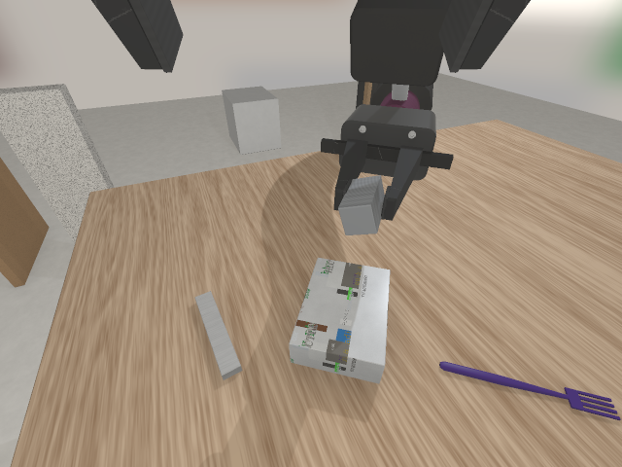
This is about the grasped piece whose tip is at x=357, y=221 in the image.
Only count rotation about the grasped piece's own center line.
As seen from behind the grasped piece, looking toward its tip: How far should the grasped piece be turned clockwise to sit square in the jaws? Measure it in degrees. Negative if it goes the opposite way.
-18

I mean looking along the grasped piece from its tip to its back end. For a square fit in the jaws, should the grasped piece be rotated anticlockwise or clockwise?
Clockwise

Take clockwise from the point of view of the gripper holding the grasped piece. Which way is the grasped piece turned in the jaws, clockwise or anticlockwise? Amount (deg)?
18 degrees clockwise

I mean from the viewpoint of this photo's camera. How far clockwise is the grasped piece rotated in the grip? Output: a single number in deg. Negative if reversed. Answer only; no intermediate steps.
-18
